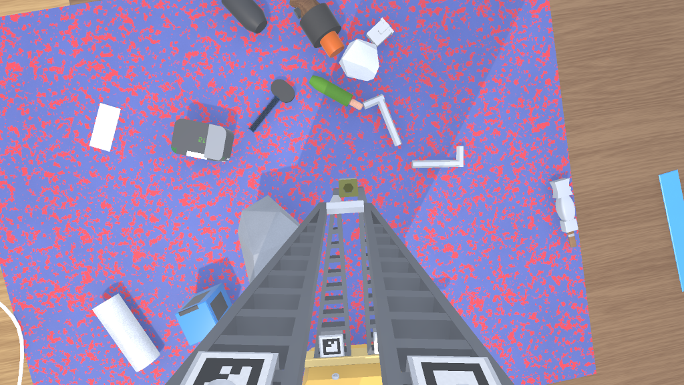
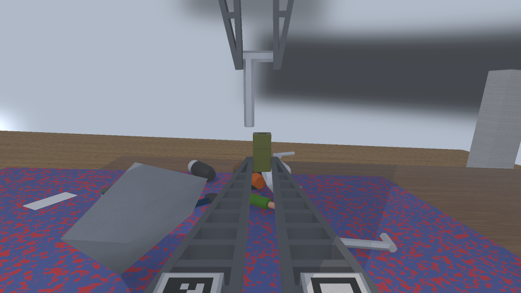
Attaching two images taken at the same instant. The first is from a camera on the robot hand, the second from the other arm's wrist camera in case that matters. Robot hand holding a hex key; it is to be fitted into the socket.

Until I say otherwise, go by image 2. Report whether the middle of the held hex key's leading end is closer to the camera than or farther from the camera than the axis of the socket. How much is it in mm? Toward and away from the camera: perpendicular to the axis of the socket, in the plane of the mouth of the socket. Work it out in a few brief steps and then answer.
Tip at [249, 126], socket at [262, 133]
Gap along the axis ≈ 5.3 mm
Pushed straight in, it lands at [249, 135]
Its miss has a component of 1.5 px closer to the camera
Scale that way ≈ 0.26 px/mm
Offset = 1.5 / 0.26 = 5.8 mm
So: Closer, 5.8 mm
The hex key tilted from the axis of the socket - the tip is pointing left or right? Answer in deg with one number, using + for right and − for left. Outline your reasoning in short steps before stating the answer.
Tip at [249, 126]
30 mm back along its center line: [248, 75]
If it were straight, that would be at [248, 75]
The difference has a component of 0.0 px left
At about 1.7 px/mm, that's 0.0 / 1.7 = 0.0 mm
Its rear end leans asin(0.0 / 30) = 0° that way
So: 0
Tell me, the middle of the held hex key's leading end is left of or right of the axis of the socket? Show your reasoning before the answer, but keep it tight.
Tip at [249, 126], socket at [262, 133]
Gap along the axis ≈ 5.3 mm
Pushed straight in, it lands at [249, 135]
Its miss has a component of 12.7 px left
Scale that way ≈ 1.6 px/mm
Offset = 12.7 / 1.6 = 7.9 mm
So: Left
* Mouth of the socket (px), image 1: [348, 188]
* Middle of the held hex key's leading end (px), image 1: [335, 199]
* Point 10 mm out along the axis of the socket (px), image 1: [348, 189]
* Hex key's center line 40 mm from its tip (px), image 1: [333, 207]
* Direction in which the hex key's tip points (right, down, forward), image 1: [0.01, -0.08, 1.00]
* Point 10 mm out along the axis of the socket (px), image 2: [262, 117]
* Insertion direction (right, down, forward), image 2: [0.00, 0.98, 0.21]
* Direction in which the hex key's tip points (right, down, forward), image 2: [0.00, 0.98, 0.21]
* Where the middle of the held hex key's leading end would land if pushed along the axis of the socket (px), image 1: [336, 198]
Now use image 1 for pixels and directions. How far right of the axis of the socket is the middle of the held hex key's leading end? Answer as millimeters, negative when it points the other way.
-7.4
